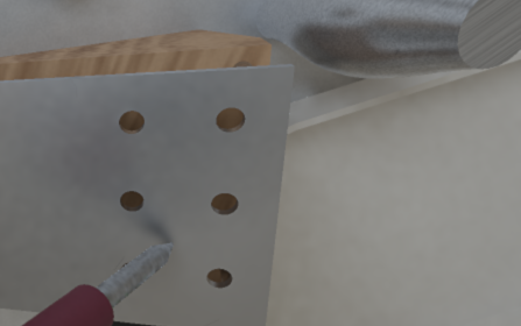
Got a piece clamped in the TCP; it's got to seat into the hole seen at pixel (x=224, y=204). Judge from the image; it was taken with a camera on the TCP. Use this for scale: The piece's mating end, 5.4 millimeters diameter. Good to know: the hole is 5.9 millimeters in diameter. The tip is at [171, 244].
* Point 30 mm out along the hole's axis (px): [247, 272]
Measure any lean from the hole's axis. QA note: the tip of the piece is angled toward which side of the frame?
Right
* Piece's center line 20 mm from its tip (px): [133, 274]
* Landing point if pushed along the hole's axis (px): [171, 243]
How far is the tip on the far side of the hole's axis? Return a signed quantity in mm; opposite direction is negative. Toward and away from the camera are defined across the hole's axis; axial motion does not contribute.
9.3
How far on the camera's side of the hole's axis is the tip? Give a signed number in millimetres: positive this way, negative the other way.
-9.3
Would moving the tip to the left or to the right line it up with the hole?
Right
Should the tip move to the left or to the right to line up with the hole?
Right
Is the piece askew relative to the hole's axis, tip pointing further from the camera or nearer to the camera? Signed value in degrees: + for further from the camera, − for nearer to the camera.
11
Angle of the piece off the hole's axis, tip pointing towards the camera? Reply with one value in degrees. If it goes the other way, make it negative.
-11
